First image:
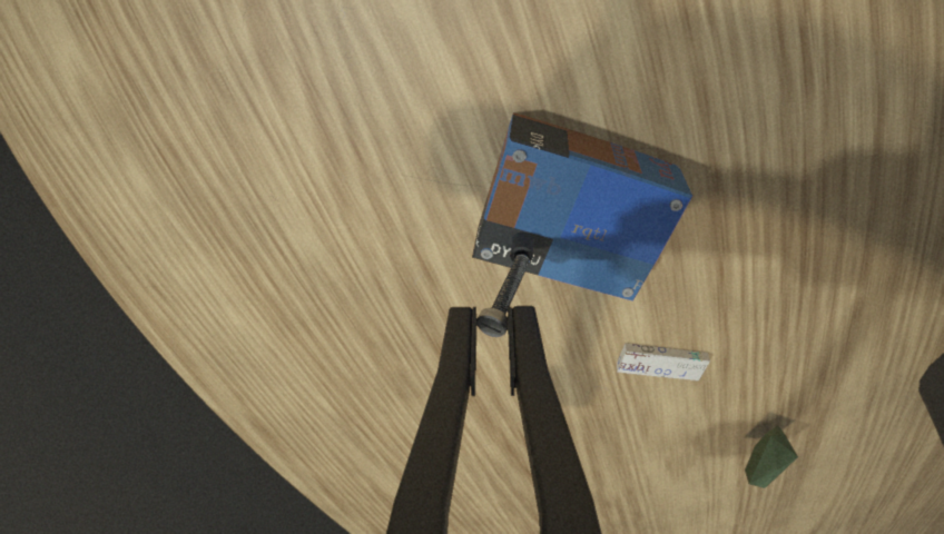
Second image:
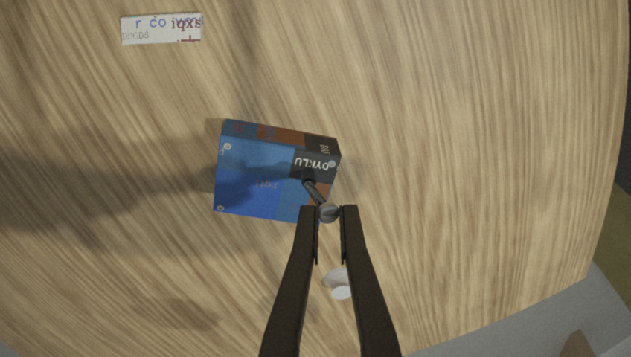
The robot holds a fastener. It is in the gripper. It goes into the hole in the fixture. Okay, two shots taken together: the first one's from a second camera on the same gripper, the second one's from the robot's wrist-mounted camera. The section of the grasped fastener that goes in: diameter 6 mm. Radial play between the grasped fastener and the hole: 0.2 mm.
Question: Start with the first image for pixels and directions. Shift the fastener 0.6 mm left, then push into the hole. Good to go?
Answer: No. Swing the fastener's tail end 15 degrees right and 7 degrees to the near side, pivoting on its tip. Then make that move, and push it straight in.
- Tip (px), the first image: (522, 259)
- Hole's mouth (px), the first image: (521, 256)
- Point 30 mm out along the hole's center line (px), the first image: (517, 307)
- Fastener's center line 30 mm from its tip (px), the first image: (496, 315)
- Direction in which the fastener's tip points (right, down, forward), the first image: [0.37, -0.66, 0.65]
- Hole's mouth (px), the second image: (309, 182)
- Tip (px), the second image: (308, 185)
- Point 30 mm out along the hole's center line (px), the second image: (312, 213)
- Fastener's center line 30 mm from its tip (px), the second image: (326, 209)
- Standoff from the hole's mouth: 2.5 mm
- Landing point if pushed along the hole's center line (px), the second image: (308, 182)
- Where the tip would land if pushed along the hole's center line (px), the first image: (523, 256)
